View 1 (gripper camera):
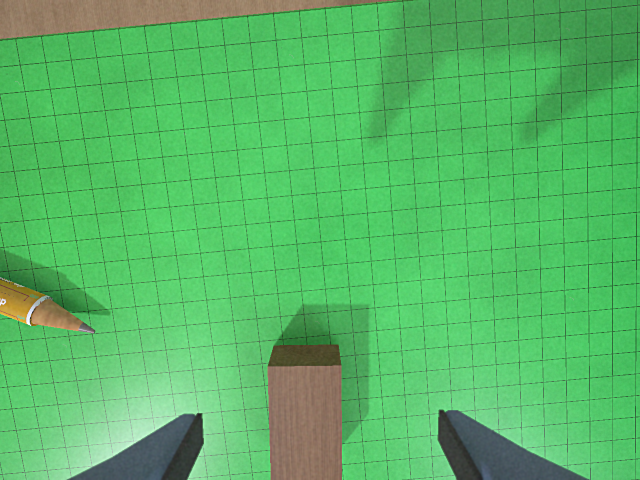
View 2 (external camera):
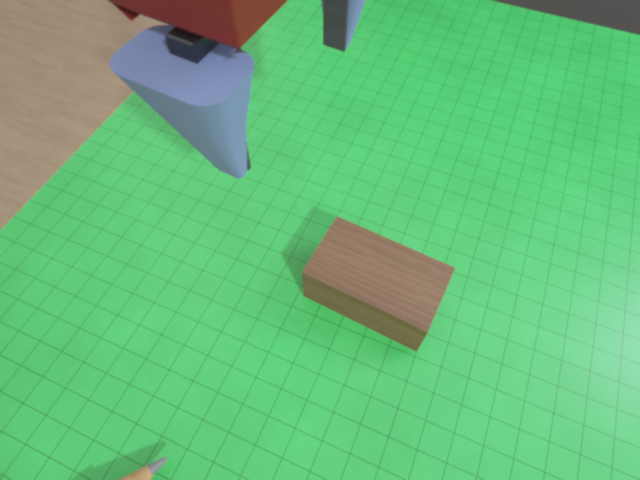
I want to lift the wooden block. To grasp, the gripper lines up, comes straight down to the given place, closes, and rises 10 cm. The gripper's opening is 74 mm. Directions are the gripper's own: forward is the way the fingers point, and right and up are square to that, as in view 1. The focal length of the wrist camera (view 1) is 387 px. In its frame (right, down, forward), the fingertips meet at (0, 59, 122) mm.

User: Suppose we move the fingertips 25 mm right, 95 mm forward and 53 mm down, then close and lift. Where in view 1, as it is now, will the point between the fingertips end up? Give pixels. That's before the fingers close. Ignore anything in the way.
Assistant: (363, 413)

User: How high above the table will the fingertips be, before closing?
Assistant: 16 mm

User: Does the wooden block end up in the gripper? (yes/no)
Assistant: no

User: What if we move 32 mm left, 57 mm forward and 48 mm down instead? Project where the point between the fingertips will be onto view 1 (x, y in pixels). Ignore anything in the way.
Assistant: (253, 450)

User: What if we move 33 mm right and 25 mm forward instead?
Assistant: (406, 385)
